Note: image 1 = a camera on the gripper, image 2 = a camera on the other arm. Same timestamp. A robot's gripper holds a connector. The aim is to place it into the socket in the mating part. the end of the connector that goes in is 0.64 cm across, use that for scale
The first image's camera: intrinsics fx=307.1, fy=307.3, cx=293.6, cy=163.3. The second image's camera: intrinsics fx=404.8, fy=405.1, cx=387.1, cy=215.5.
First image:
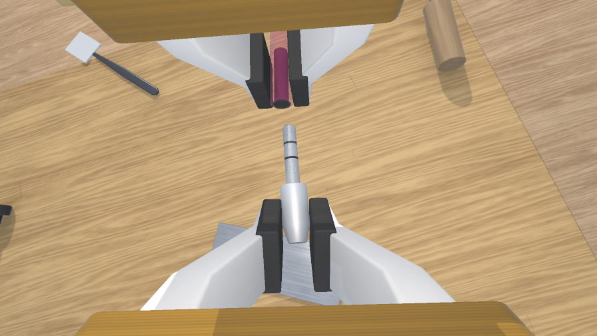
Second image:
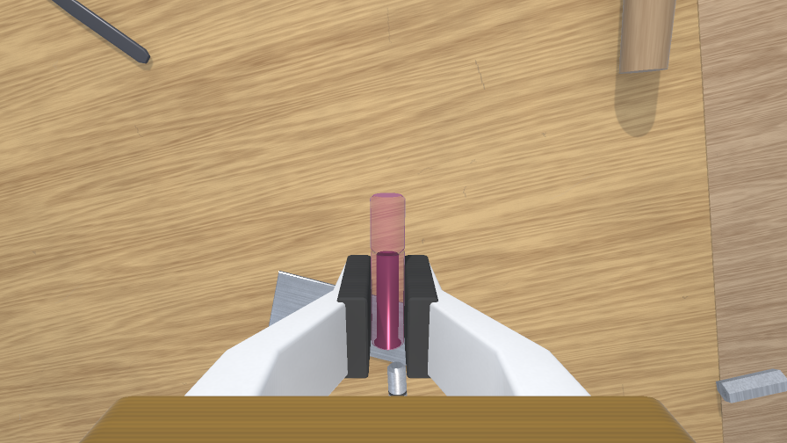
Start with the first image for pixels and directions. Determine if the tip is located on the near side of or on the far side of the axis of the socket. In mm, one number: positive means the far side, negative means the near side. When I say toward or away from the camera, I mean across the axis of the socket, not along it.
2.8
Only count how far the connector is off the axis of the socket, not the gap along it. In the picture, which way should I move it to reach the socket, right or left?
left
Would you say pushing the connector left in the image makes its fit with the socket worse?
No
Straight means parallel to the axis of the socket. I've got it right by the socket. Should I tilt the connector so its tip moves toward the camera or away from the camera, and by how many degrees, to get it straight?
Tip toward the camera, 2°
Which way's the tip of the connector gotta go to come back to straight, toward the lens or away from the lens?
Toward
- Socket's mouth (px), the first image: (281, 104)
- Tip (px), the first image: (288, 126)
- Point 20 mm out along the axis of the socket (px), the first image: (282, 142)
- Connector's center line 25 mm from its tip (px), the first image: (292, 175)
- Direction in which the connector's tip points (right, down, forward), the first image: [-0.07, -0.94, 0.33]
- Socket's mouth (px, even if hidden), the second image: (387, 342)
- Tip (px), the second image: (396, 365)
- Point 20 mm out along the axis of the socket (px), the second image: (387, 396)
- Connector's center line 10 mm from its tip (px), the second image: (397, 391)
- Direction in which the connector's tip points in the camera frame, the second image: [-0.05, -0.98, -0.19]
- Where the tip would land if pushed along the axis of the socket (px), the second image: (396, 337)
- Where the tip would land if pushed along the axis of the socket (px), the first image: (288, 106)
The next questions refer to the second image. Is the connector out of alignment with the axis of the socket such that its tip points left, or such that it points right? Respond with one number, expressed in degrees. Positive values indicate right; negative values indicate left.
-3
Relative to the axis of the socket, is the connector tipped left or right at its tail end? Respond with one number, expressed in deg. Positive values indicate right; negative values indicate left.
3
